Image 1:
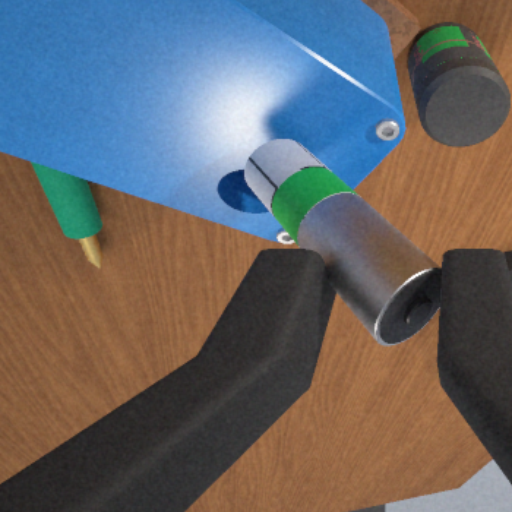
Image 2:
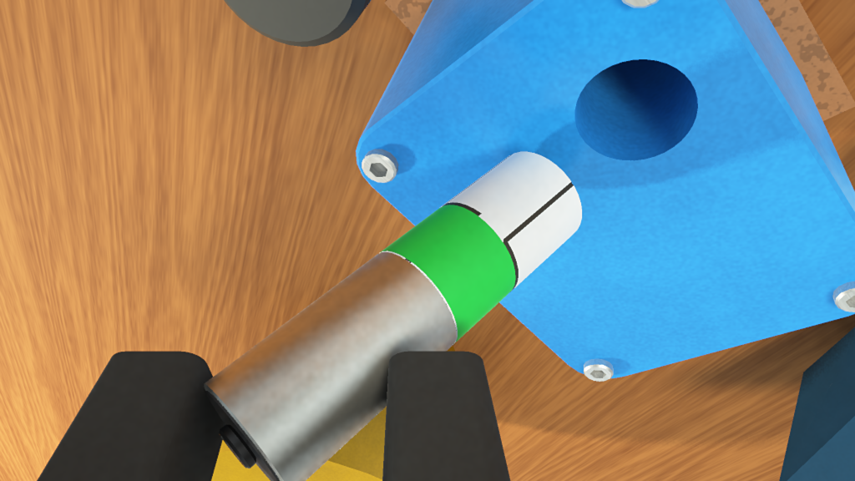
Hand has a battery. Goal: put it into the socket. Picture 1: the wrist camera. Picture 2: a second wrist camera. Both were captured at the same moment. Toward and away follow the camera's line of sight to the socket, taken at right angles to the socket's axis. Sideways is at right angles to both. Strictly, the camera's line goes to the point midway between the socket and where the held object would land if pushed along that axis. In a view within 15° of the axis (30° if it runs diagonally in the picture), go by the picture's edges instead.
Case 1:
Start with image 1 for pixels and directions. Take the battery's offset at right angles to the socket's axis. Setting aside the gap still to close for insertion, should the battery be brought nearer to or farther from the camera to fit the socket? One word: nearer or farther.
farther

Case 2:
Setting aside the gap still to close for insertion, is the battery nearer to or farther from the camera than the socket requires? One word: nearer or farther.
nearer

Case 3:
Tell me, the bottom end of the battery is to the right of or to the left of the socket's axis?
right

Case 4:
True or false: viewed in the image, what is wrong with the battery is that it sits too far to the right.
True

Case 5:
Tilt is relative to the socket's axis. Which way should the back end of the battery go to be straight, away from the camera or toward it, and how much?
Away from the camera, 18.4 degrees.

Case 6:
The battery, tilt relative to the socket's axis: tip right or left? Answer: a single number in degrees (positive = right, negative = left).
-26.3
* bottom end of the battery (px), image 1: (278, 167)
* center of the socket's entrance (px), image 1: (252, 192)
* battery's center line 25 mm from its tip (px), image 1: (333, 224)
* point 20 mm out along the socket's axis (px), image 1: (236, 256)
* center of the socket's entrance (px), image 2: (634, 113)
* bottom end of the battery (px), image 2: (540, 195)
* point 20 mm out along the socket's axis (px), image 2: (639, 212)
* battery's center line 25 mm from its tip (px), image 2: (416, 298)
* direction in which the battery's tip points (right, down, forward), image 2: [0.70, -0.54, 0.47]
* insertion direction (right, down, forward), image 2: [0.22, -0.69, 0.69]
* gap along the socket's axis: 5.7 mm
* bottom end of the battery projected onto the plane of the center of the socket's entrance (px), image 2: (543, 170)
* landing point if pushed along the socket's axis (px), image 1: (281, 151)

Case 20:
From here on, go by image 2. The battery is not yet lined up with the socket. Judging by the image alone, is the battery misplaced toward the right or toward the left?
Toward the left

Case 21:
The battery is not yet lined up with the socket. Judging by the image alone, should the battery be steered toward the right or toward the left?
Toward the right
